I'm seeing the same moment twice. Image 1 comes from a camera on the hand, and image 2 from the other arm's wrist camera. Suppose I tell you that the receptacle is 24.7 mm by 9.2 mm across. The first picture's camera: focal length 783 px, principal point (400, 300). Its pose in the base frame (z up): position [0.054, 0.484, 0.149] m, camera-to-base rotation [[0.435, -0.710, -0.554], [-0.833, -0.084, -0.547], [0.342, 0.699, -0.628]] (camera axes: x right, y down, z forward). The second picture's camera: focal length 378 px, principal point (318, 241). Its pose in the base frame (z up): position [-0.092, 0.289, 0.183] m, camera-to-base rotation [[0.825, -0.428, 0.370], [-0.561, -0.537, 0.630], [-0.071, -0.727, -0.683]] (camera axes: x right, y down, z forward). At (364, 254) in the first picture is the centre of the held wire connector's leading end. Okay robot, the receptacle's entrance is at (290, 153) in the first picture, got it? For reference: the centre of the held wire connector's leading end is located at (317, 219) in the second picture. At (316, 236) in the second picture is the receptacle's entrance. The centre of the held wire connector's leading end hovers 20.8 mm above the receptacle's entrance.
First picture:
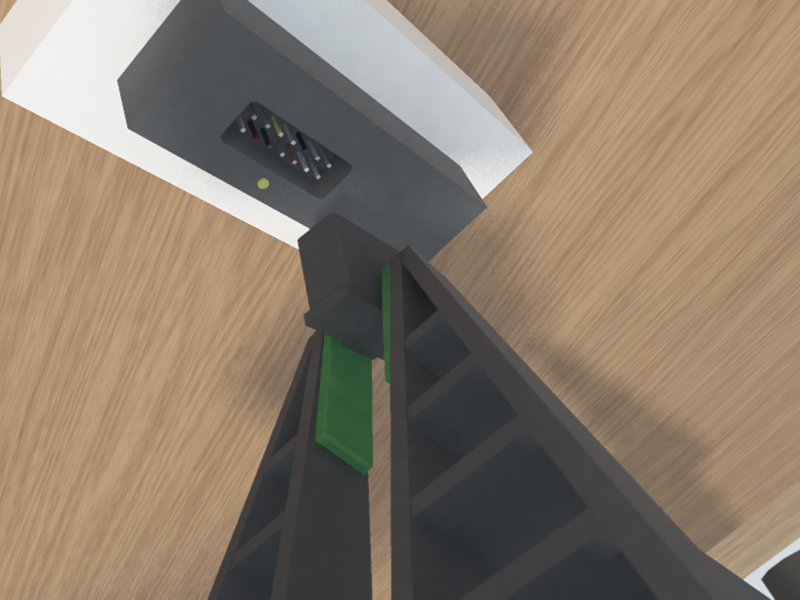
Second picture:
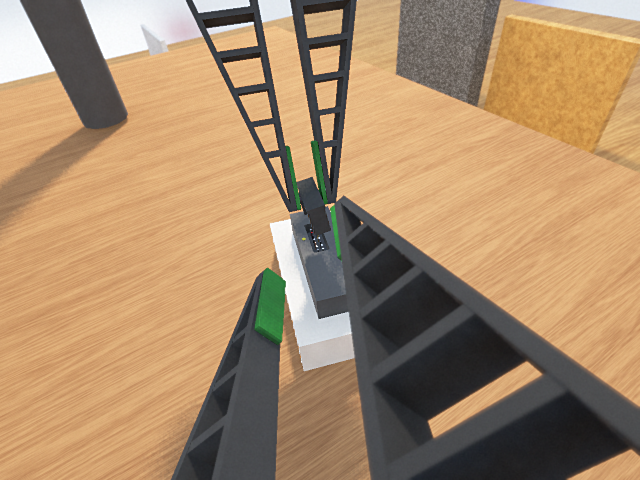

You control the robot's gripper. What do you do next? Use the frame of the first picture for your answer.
Tilt the held wire connector's tail end 9 degrees to the right and 3 degrees toward the viewer, pivoting on its leading end. Move the held wire connector 4.4 mm to the left and 8.9 mm toward the viewer. Then push it straight in.

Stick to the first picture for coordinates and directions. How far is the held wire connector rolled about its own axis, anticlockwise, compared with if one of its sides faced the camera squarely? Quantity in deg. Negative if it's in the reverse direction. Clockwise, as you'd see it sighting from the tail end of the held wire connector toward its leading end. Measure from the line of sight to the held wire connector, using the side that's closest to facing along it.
34
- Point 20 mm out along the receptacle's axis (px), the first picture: (322, 227)
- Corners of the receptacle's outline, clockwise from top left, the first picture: (253, 98), (355, 167), (322, 200), (217, 138)
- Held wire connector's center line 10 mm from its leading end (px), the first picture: (376, 301)
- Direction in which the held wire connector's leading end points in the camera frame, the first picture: [-0.21, -0.79, 0.58]
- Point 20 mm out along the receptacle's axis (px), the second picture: (313, 208)
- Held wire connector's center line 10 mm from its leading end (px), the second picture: (313, 204)
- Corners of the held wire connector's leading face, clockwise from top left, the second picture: (305, 208), (320, 203), (331, 230), (315, 236)
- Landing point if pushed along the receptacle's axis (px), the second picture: (320, 248)
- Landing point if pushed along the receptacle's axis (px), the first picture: (328, 178)
